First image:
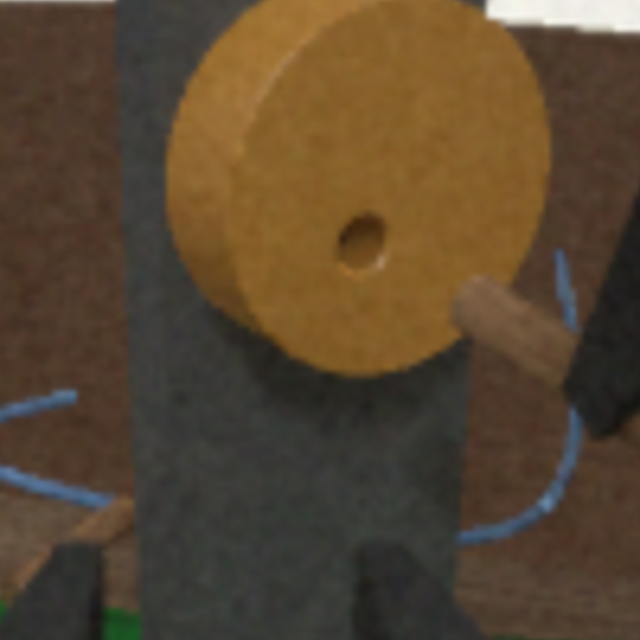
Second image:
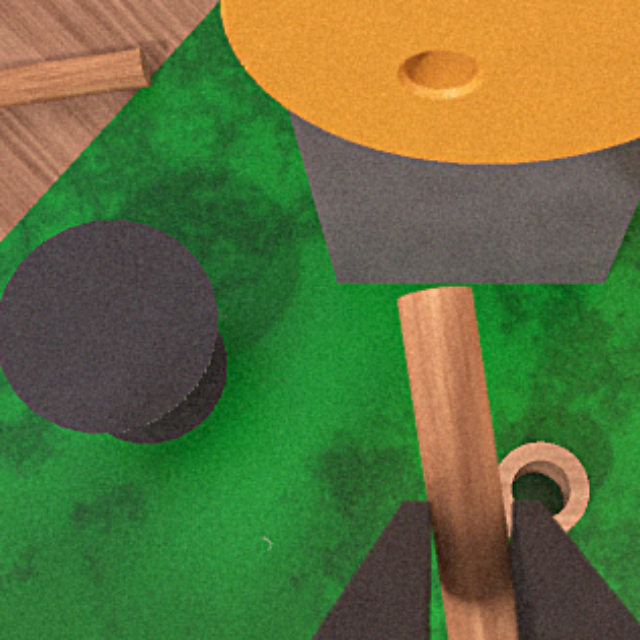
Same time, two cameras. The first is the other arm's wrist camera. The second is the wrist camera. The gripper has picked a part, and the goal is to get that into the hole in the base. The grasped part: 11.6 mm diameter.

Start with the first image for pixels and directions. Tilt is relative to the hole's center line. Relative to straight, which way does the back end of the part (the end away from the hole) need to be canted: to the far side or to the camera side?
Camera side
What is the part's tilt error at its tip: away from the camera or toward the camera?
The tip is off by 13° toward the camera.
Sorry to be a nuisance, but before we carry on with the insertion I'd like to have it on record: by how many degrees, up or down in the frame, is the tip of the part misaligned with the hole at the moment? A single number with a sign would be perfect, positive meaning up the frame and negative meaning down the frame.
+4°
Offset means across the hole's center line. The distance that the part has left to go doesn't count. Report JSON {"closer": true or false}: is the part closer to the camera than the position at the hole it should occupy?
{"closer": true}
